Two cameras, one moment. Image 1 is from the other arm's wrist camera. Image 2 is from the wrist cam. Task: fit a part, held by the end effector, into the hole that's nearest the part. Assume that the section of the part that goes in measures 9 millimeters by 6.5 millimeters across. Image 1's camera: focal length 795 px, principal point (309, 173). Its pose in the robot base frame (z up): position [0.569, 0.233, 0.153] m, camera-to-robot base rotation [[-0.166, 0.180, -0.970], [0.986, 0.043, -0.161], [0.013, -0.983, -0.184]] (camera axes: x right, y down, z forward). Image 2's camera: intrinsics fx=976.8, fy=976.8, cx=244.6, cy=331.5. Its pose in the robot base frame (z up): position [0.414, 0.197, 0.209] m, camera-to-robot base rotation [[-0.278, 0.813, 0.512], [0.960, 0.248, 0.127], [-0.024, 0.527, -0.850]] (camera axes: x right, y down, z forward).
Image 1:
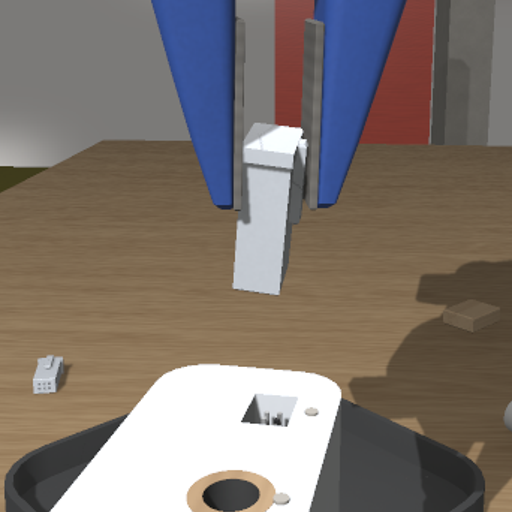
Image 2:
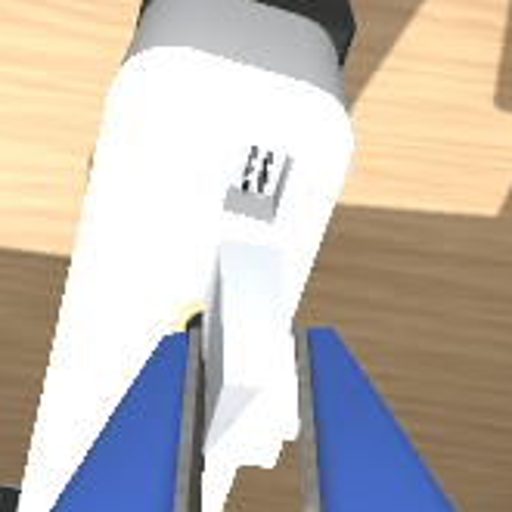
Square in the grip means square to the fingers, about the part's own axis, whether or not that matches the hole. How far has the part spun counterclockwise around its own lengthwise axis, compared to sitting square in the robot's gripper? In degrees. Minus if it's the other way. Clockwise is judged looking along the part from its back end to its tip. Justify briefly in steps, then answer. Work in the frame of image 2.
Across its tip, its midline runs from (211, 269) to (270, 278)
Square in the fingers, that would run from (210, 275) to (271, 272)
So it's rolled about 16° clockwise
=> -16
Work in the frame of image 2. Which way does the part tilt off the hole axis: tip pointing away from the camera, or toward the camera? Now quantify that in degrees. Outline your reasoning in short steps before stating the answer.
If it were straight, the part would be seen about 28° from end-on
It's seen about 40° from end-on
Its back end leans 40 - 28 = 12° away from the camera, so its tip points toward the camera
=> 12° toward
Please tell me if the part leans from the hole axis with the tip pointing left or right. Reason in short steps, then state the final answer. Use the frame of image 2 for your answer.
Tip at (241, 274)
20 mm back along its center line: (248, 415)
If it were straight, that would be at (234, 381)
The difference has a component of 15.4 px right
At about 11.09 px/mm, that's 15.4 / 11.09 = 1.4 mm
Its back end leans asin(1.4 / 20) = 4° that way, so its tip points left
=> Left
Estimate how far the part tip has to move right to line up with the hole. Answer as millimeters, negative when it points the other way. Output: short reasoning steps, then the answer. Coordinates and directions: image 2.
Tip at (241, 274), hole at (257, 184)
Gap along the axis ≈ 21.0 mm
Pushed straight in, it lands at (245, 193)
Its miss has a component of 11.4 px left
Scale that way ≈ 8.05 px/mm
Offset = 11.4 / 8.05 = 1.4 mm
=> 1.4
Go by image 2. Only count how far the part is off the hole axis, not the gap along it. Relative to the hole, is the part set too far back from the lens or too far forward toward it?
Too far back from the lens, 1.3 mm.
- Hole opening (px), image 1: (270, 409)
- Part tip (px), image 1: (261, 278)
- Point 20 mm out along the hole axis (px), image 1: (271, 281)
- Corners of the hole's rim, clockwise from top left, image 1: (255, 393), (298, 397), (287, 426), (240, 422)
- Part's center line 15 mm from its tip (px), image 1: (269, 181)
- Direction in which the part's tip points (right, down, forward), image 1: [-0.10, 0.92, 0.37]
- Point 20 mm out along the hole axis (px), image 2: (255, 259)
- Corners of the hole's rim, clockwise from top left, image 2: (241, 142), (295, 157), (273, 224), (220, 210)
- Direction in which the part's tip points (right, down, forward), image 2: [-0.04, -0.69, 0.72]
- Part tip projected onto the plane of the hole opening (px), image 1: (261, 413)
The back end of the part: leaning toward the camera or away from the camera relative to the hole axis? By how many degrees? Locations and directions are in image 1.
11° toward
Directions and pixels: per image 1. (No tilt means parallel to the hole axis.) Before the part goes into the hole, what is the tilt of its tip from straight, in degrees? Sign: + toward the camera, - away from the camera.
-11°
